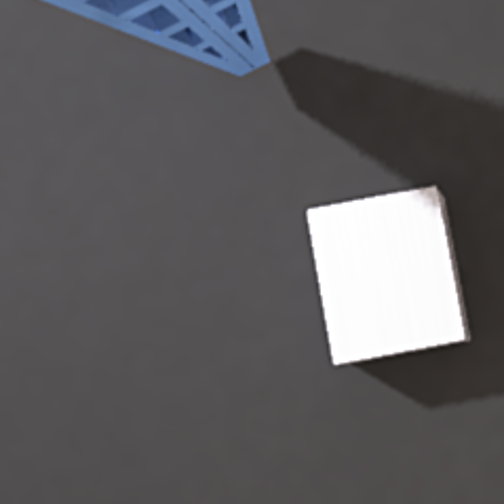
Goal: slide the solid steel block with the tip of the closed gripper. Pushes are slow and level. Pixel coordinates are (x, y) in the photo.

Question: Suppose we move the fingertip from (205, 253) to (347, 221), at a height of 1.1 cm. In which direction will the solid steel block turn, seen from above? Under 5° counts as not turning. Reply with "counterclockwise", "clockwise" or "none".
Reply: clockwise
